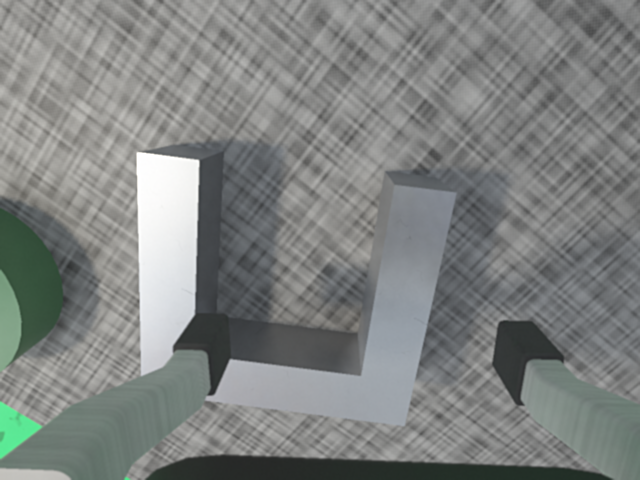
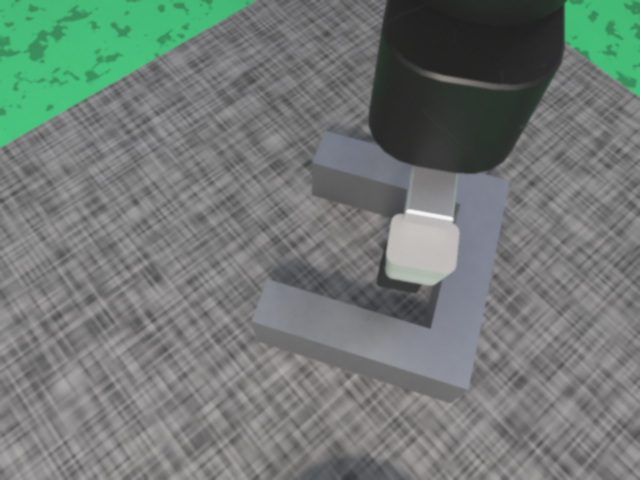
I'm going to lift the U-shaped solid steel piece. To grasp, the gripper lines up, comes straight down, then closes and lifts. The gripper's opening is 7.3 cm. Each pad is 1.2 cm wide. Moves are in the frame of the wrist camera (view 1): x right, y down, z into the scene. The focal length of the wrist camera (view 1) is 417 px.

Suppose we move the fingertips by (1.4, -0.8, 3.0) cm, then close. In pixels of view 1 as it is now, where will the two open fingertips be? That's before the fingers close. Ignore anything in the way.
(289, 293) and (498, 297)

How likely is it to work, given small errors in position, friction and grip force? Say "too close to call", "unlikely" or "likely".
likely
